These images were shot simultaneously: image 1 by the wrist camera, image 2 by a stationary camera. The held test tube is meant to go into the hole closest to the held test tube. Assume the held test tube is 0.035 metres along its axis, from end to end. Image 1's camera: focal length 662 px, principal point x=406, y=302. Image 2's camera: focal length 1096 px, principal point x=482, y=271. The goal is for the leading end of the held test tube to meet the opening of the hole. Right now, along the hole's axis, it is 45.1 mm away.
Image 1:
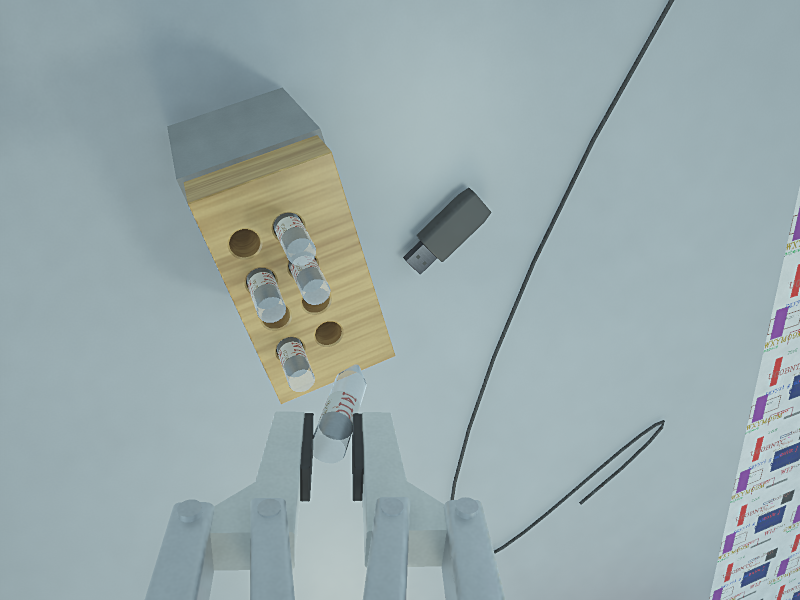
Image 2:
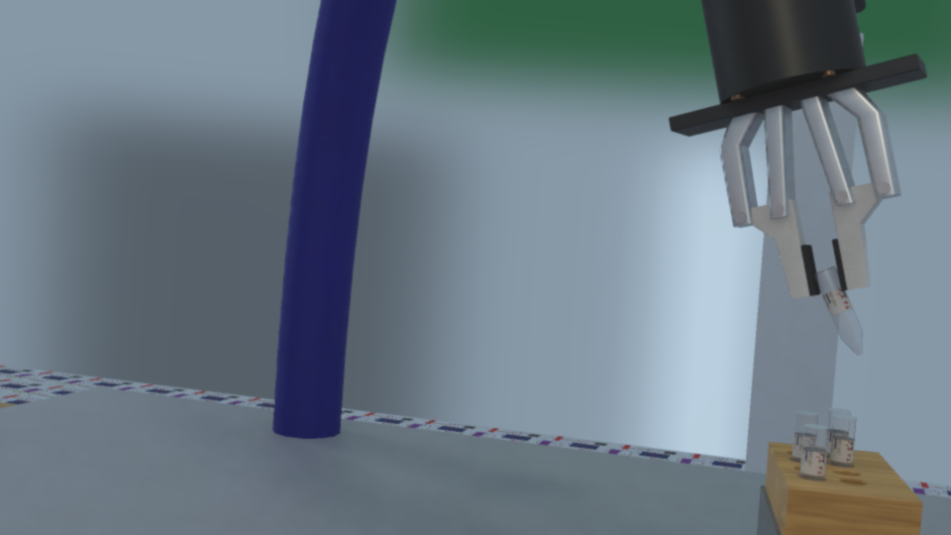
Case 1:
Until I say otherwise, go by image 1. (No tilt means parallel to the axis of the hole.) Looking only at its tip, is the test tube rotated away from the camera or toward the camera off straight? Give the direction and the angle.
Away from the camera, 11°
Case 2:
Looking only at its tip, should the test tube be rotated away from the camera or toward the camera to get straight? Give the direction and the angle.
Toward the camera, 11°
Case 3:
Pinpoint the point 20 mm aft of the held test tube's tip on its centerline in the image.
x=340, y=411
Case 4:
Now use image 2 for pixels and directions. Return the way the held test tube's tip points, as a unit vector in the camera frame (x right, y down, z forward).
[0.35, 0.92, -0.16]
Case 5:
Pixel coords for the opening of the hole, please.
x=846, y=472
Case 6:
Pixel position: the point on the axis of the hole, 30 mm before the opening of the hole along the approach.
x=853, y=394
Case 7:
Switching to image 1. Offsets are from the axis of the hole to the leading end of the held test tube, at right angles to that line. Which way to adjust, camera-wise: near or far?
Far.
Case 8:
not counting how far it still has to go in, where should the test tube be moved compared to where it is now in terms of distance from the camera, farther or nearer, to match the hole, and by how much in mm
farther, 2 mm
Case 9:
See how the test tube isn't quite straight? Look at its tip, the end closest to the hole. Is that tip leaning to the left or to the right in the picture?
Right
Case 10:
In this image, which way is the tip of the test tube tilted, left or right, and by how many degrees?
Right, 25 degrees
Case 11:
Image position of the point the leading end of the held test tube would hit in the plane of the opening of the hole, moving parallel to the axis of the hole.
x=319, y=294
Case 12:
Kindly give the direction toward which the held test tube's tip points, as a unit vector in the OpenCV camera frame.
[0.13, -0.47, 0.87]
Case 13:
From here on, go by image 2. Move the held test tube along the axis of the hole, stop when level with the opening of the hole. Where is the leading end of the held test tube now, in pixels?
x=850, y=471
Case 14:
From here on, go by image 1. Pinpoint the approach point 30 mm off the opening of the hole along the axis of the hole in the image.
x=339, y=347
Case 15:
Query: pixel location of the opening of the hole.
x=316, y=301
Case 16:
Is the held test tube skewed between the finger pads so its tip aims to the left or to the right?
Right
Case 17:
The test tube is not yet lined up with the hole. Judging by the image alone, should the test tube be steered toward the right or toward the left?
Toward the left
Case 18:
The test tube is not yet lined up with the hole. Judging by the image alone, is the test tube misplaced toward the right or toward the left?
Toward the right
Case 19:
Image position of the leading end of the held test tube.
x=356, y=367
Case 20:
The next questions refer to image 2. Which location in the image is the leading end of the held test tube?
x=860, y=354
